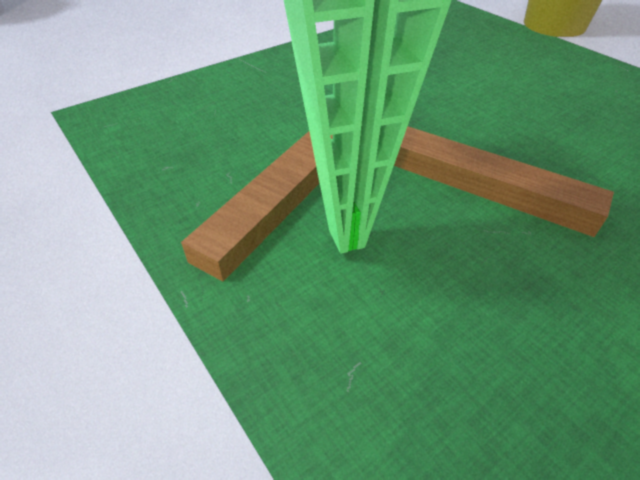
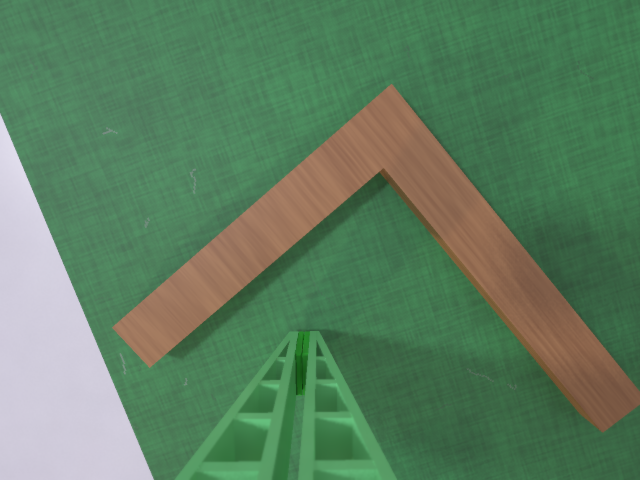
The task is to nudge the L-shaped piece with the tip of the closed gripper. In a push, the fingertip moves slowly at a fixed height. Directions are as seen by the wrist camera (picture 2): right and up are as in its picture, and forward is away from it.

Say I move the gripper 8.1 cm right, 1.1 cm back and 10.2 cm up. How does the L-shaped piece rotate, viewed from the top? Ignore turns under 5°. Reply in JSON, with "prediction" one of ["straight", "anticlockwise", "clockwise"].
{"prediction": "straight"}

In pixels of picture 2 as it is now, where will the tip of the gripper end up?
[534, 67]
